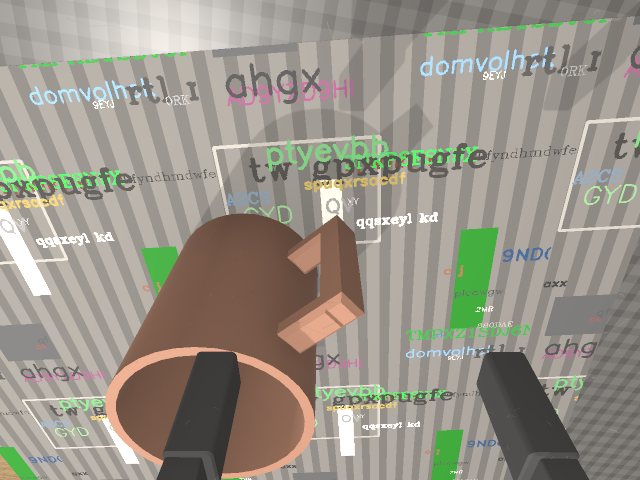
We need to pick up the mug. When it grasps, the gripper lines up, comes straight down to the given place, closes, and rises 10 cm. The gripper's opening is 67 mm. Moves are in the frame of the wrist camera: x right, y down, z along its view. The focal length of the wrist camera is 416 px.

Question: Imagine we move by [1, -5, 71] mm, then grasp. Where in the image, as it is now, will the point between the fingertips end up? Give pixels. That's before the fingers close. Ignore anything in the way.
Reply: [346, 307]

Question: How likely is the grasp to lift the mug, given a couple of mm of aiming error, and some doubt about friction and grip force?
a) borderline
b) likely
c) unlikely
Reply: b

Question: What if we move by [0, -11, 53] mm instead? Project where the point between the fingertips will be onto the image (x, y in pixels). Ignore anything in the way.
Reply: [346, 299]

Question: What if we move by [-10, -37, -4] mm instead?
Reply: [324, 235]

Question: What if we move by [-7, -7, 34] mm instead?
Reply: [330, 321]
